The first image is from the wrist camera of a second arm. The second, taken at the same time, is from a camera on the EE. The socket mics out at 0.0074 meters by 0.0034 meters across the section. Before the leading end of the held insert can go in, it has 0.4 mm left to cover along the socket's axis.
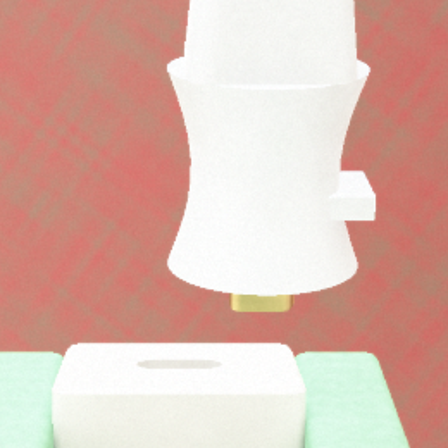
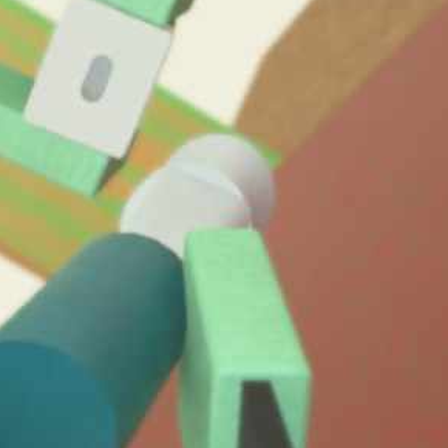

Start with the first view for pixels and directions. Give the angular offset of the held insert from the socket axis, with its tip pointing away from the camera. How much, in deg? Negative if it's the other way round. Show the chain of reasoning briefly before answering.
If it were straight, the held insert would be seen about 79° from end-on
It's seen about 67° from end-on
Its back end leans 79 - 67 = 12° towards the camera, so its tip points away from the camera
=> 12

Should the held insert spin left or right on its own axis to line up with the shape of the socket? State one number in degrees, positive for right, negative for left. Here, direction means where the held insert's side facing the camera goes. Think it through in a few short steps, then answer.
Across its tip, its midline runs from [229, 307] to [292, 306]
Matched to the socket, that would run from [229, 306] to [292, 306]
So it's rolled about 1° right
=> -1

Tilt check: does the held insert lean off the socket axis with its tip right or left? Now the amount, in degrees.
0°

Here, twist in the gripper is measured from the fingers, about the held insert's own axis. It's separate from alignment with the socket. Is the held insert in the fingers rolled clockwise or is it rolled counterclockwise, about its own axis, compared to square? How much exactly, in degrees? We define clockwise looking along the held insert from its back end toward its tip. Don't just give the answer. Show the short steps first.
Across its tip, its midline runs from [229, 307] to [292, 306]
Square in the fingers, that would run from [232, 311] to [289, 302]
So it's rolled about 21° clockwise
=> 21° clockwise

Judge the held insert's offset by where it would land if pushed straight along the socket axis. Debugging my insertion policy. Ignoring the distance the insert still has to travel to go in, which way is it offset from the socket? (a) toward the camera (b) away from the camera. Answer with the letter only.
b

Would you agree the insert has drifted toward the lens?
No
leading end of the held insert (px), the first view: [261, 306]
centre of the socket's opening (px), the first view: [179, 364]
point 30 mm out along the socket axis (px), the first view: [179, 1]
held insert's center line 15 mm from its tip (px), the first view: [265, 166]
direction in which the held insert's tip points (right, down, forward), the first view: [0.00, 0.91, 0.41]
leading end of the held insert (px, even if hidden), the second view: [220, 190]
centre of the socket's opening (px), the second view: [96, 79]
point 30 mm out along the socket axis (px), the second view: [74, 137]
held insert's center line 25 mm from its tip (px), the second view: [184, 236]
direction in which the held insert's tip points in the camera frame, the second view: [0.30, -0.27, 0.92]
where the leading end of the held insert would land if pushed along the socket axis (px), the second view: [220, 189]
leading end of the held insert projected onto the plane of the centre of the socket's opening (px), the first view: [261, 310]

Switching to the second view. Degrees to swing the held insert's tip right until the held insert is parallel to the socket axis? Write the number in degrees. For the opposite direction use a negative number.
-12
